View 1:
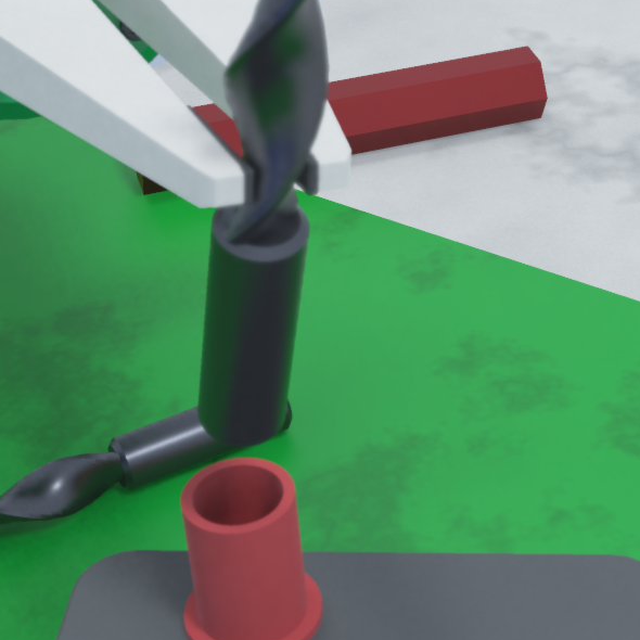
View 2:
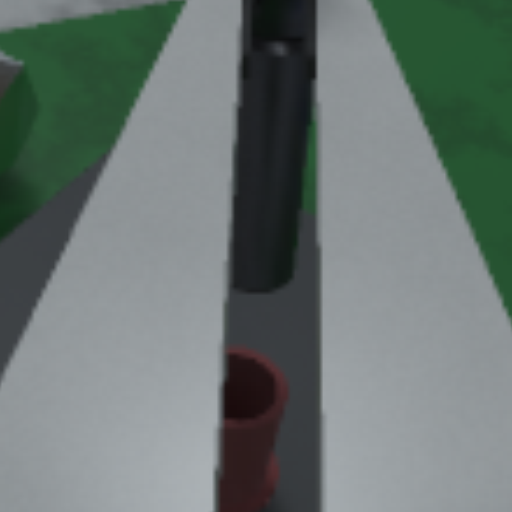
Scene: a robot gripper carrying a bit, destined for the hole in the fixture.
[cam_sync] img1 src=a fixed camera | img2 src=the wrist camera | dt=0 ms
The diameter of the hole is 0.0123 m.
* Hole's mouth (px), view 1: (237, 494)
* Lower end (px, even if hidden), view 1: (241, 417)
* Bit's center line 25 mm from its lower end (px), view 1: (254, 284)
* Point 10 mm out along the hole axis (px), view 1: (230, 436)
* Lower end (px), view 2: (253, 277)
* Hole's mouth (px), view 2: (235, 386)
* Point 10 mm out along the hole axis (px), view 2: (245, 342)
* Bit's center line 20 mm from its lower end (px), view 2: (266, 146)
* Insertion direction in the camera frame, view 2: [-0.16, 0.82, 0.55]
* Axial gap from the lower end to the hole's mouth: 17 mm
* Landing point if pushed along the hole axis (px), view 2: (236, 355)
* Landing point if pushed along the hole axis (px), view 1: (254, 520)
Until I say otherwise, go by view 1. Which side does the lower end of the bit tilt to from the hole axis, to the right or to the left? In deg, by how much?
Left, 8°
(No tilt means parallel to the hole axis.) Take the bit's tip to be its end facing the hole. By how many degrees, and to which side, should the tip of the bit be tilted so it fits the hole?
8° to the right
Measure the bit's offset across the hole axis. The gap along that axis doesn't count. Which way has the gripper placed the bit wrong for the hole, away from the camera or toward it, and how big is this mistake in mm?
Toward the camera, 6 mm.
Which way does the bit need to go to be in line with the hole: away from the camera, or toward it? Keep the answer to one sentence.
It needs to go away from the camera.
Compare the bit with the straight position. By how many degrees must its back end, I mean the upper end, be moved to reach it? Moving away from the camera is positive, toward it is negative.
+15°
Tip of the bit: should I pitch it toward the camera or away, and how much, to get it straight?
Toward, 15°
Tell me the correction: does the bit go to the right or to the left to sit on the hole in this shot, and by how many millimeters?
To the left, 2 millimeters
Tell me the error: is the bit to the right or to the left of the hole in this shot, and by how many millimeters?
To the right, 2 millimeters
